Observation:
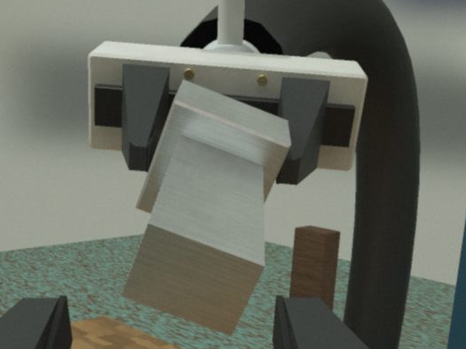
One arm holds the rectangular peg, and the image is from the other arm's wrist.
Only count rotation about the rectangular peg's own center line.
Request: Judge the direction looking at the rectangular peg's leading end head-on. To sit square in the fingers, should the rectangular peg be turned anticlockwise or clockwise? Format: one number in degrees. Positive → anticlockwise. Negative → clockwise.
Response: 17
